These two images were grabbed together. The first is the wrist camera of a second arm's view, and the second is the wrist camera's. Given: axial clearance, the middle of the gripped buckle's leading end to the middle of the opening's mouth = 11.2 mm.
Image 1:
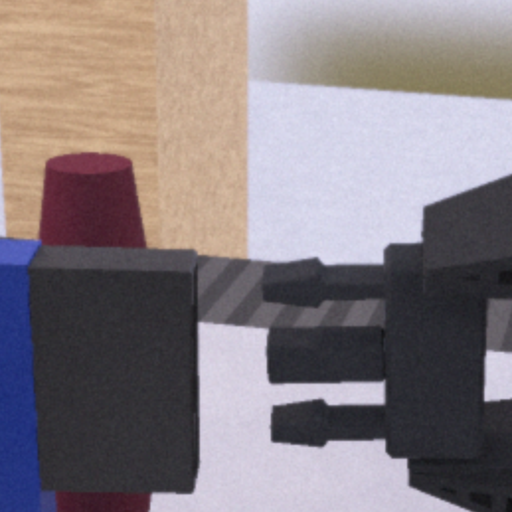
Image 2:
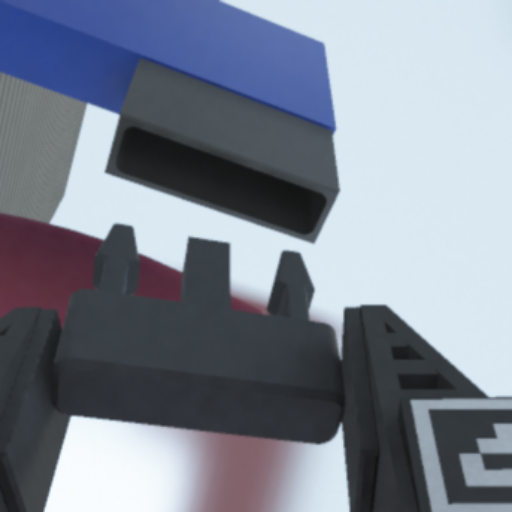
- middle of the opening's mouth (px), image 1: (196, 372)
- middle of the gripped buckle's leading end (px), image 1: (267, 355)
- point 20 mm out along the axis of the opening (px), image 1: (319, 375)
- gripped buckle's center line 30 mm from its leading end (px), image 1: (447, 352)
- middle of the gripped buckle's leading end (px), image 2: (206, 256)
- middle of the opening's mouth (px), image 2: (223, 183)
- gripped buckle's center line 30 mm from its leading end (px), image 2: (202, 377)
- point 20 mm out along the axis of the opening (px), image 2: (216, 246)
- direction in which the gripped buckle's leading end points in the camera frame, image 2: [-0.04, -0.67, 0.74]
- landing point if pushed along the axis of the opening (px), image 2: (210, 221)
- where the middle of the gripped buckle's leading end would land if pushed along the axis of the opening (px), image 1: (200, 354)
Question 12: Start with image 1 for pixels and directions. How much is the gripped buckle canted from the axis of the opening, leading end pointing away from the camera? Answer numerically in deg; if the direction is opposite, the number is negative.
1.6
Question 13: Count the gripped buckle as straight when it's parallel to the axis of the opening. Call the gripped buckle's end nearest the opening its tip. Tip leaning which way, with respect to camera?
Away from the camera.
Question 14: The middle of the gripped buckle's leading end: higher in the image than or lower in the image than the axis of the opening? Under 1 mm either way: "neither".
higher
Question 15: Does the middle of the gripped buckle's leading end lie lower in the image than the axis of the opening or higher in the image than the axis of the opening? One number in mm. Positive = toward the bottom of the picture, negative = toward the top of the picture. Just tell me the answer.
-3
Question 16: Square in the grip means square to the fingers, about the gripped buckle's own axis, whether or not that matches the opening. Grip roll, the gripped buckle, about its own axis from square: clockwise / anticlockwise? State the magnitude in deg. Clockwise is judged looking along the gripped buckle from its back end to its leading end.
clockwise, 12.7°
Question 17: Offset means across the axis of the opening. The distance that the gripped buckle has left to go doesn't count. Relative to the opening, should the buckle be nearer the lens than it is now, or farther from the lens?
Nearer
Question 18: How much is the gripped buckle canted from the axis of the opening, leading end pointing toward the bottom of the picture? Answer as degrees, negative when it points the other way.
2.3
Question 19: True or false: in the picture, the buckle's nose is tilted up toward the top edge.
False
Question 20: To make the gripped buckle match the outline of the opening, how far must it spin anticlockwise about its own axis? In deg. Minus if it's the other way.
-9.1
